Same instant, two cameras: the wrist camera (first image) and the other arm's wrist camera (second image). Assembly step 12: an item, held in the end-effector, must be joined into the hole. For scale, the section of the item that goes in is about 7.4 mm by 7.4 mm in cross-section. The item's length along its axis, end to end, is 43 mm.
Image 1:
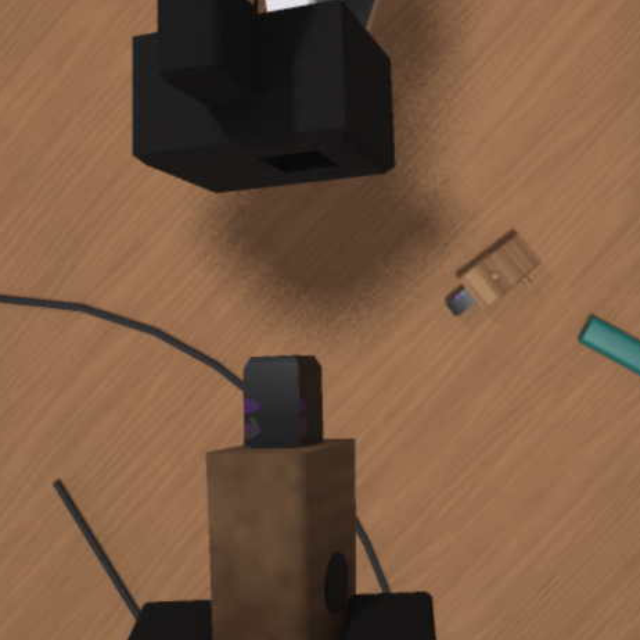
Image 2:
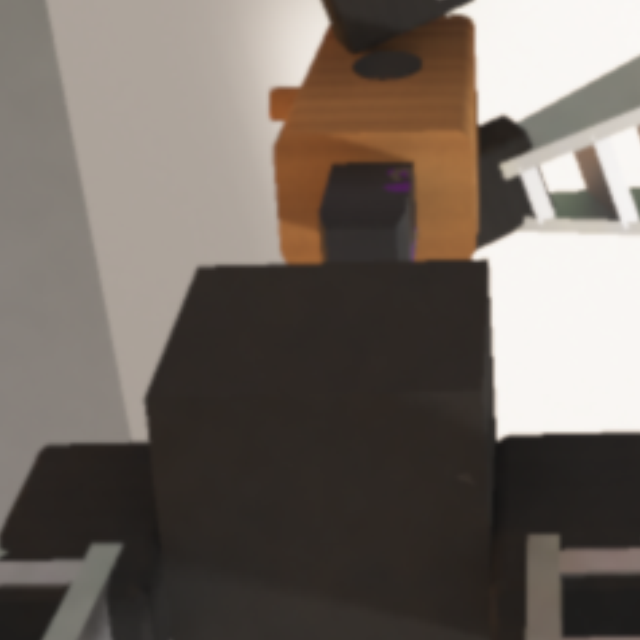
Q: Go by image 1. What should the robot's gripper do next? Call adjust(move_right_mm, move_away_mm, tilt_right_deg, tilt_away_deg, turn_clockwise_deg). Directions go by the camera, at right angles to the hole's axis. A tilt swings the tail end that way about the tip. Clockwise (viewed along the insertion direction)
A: adjust(2.7, -5.5, 0, 0, 0)
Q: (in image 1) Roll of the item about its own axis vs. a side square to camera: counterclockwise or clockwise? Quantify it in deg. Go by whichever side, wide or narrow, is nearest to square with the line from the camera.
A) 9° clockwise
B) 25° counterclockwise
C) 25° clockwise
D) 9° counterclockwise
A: B
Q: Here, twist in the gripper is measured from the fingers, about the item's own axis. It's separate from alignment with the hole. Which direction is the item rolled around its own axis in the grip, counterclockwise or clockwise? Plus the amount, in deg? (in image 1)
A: Counterclockwise, 17°
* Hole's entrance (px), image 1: (299, 162)
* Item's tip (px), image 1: (283, 356)
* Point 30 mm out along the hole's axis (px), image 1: (306, 409)
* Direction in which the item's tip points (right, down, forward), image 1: [-0.04, -0.99, 0.12]
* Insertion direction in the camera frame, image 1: [-0.04, -0.99, 0.13]
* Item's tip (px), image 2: (362, 260)
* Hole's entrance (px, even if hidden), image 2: (379, 370)
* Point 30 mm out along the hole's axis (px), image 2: (412, 172)
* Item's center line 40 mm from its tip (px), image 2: (401, 75)
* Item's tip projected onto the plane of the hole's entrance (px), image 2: (326, 431)
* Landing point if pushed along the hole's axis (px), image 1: (278, 173)
